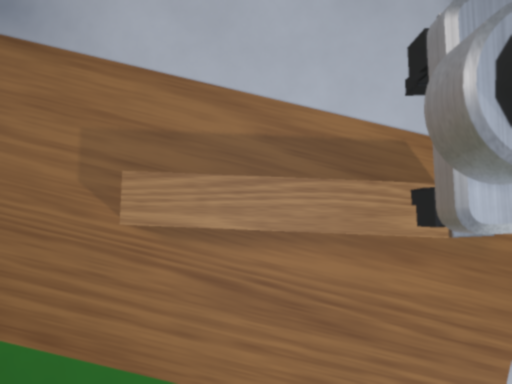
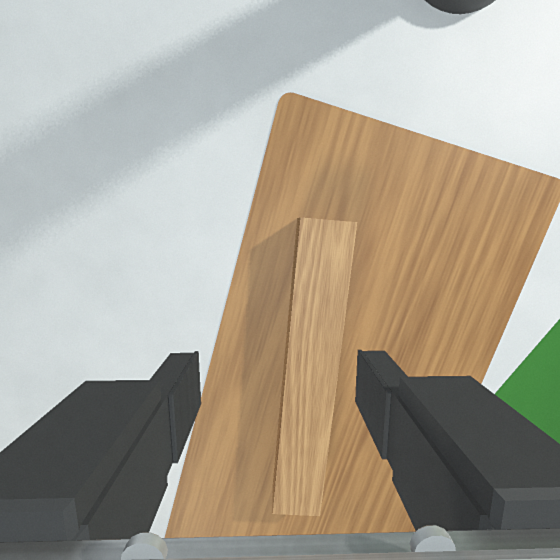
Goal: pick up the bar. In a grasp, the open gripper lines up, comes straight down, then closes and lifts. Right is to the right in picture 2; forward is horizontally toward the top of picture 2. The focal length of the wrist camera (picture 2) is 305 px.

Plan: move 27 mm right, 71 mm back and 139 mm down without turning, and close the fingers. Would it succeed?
Yes.

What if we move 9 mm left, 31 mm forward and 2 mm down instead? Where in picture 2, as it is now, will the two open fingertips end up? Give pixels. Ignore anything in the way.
(168, 287) and (330, 286)

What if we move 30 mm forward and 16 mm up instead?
(181, 301) and (376, 300)

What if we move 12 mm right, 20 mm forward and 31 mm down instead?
(243, 297) and (366, 296)

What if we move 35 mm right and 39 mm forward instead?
(304, 261) and (469, 261)
